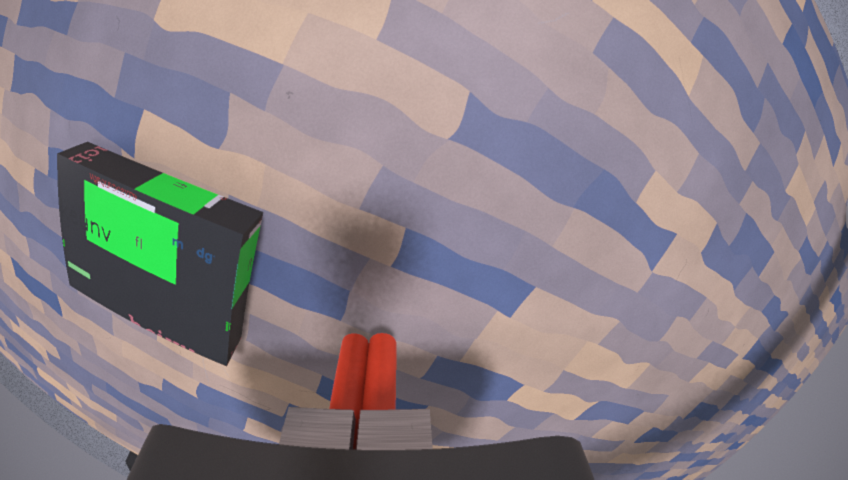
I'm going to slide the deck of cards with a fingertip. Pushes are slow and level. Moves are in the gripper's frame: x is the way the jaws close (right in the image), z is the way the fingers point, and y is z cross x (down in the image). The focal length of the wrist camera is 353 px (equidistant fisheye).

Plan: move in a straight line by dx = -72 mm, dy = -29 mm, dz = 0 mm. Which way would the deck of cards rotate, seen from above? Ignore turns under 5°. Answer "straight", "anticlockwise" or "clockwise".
straight
